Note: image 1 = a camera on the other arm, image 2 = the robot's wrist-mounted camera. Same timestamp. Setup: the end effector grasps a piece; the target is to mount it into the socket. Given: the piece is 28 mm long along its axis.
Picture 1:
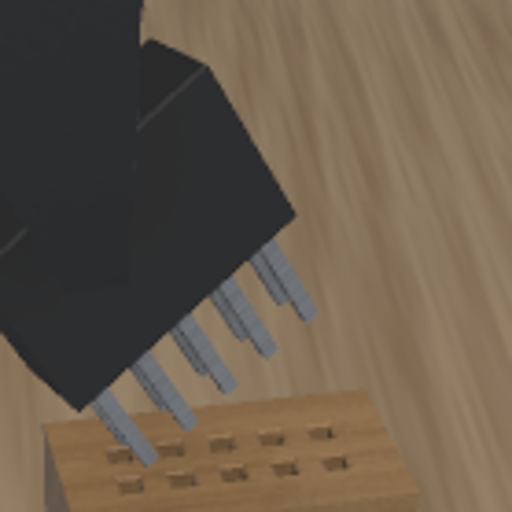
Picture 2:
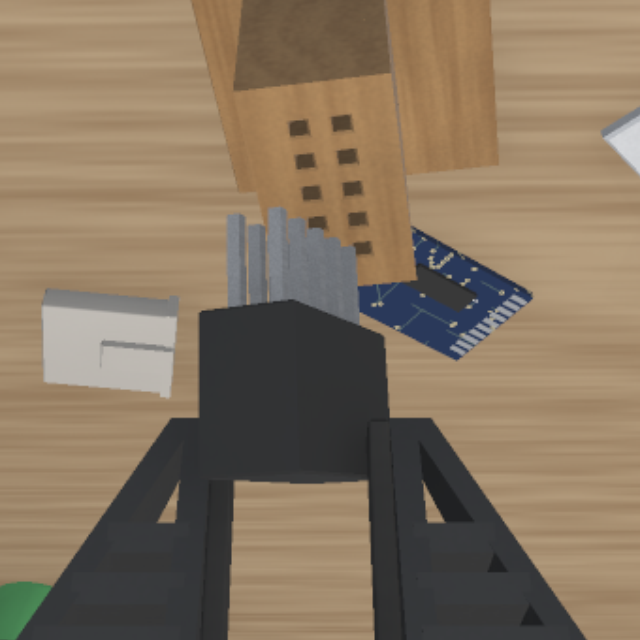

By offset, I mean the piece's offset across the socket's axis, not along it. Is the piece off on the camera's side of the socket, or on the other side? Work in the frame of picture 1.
the other side
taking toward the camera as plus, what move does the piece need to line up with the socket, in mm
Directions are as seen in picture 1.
+4.1 mm
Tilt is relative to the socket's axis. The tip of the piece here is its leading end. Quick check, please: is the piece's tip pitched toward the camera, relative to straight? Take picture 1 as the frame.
No
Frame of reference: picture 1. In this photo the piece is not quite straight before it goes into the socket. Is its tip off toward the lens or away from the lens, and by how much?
Away from the lens, 7.3°
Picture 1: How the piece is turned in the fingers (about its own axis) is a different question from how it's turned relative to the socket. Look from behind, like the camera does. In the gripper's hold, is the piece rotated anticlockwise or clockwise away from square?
It's rotated anticlockwise by 24.6 degrees.
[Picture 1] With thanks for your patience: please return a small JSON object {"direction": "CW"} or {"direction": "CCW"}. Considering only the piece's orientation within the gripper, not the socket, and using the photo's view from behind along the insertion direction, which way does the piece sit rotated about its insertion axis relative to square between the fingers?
{"direction": "CCW"}
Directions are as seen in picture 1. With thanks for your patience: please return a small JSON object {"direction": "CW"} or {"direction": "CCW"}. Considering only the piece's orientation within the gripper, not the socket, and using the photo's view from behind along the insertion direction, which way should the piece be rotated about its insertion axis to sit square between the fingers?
{"direction": "CW"}
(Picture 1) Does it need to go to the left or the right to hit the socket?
right
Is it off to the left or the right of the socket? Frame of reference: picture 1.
left
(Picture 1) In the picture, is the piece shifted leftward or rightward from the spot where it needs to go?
It's shifted leftward.
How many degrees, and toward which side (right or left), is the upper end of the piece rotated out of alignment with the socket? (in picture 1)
31.1° to the left
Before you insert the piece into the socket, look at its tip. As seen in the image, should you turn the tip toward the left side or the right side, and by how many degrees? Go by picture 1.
The left side, 31.1 degrees
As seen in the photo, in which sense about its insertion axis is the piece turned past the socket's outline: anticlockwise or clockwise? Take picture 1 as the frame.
anticlockwise
